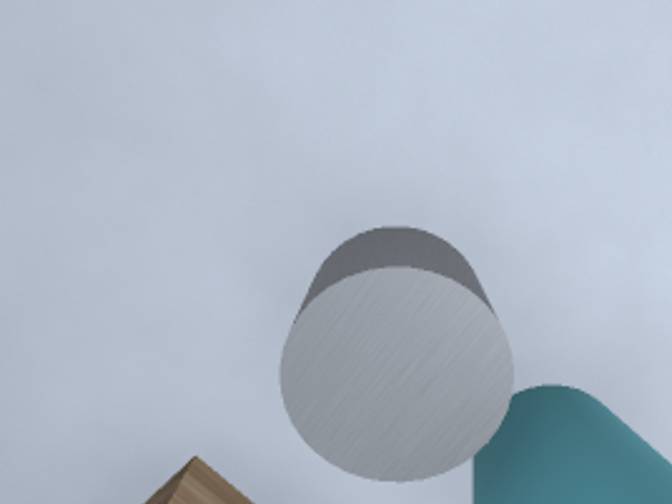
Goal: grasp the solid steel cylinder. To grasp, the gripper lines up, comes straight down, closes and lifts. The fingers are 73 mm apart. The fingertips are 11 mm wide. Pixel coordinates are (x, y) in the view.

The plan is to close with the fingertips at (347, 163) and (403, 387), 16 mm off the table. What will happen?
A finger hits the solid steel cylinder on the way in.
